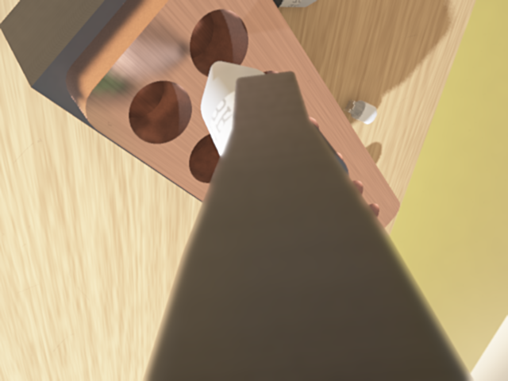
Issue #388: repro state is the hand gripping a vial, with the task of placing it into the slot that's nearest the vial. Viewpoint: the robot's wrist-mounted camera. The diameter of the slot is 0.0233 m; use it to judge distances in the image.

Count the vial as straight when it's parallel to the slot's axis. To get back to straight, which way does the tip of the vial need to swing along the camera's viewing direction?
Toward the camera
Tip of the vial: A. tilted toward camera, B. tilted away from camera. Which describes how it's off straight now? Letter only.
B
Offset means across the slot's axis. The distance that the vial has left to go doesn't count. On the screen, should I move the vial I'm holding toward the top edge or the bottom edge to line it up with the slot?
top
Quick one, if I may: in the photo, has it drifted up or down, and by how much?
Down, 7.1 mm
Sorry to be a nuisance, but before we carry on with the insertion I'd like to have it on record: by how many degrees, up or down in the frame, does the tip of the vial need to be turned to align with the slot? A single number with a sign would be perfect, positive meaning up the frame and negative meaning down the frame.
-15°
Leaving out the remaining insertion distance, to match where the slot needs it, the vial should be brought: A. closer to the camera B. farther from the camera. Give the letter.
B
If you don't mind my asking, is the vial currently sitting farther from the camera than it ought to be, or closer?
closer
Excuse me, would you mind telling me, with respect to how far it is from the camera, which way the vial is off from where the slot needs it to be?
Too near the camera
